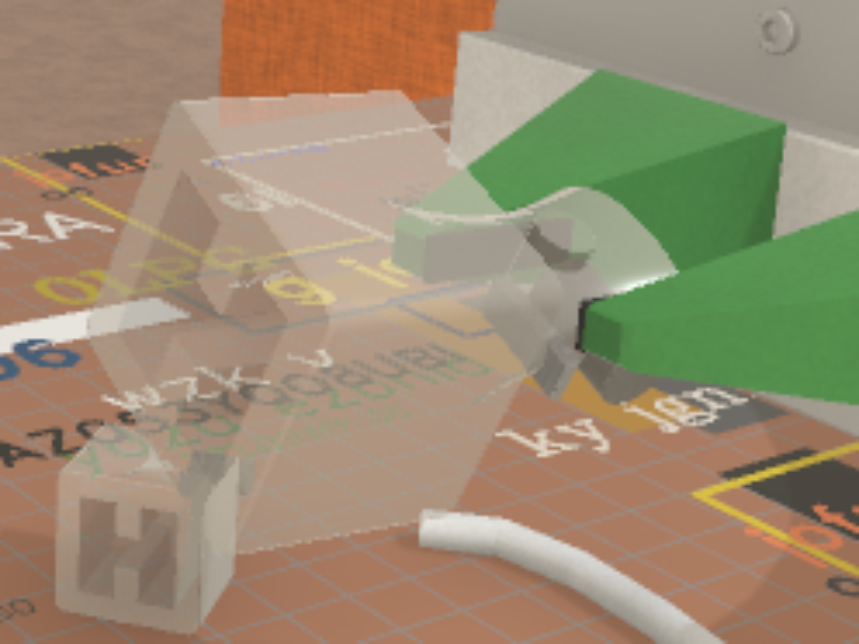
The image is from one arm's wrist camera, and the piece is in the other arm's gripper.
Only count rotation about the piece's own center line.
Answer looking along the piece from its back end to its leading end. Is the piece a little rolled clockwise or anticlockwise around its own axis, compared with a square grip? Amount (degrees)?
Anticlockwise, 25.0 degrees
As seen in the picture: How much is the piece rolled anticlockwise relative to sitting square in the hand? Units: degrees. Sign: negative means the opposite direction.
-25.0
